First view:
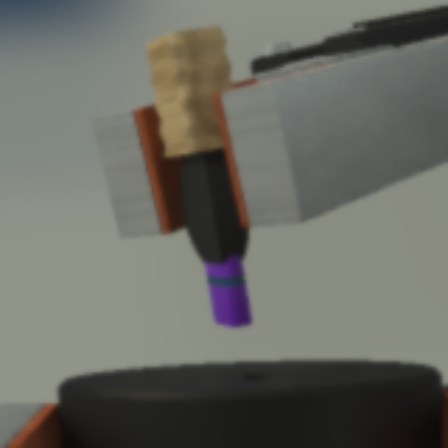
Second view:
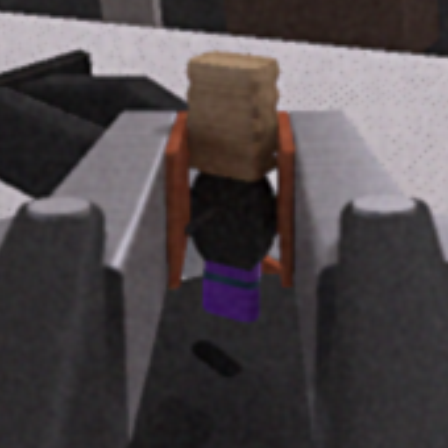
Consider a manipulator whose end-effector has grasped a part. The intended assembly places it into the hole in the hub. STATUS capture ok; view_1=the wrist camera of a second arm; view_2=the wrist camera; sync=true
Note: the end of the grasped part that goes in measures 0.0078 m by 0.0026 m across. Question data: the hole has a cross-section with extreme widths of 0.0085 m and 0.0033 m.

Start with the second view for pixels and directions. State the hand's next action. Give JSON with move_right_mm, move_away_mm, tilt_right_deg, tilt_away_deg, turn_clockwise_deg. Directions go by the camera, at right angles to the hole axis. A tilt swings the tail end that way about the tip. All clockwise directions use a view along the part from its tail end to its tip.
{"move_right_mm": -2.1, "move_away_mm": -1.5, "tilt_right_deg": -1, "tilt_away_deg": -10, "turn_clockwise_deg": 22}
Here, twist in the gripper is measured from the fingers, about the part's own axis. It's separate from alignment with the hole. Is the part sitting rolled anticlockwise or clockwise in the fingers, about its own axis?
clockwise
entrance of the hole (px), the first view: [257, 375]
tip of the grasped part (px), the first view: [233, 323]
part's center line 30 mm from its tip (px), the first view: [188, 64]
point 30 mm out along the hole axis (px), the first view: [247, 116]
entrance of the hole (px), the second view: [215, 357]
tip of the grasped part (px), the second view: [231, 313]
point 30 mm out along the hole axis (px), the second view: [211, 157]
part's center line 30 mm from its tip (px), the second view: [233, 87]
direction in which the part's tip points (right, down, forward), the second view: [0.02, 0.98, 0.20]
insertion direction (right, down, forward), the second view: [0.05, 0.93, 0.37]
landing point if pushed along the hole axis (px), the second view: [231, 350]
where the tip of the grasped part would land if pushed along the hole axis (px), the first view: [235, 376]
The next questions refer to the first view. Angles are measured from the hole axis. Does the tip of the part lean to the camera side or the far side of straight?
It leans to the far side, by 7°.
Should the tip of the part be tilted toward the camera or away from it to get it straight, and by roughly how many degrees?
Toward the camera, 7°
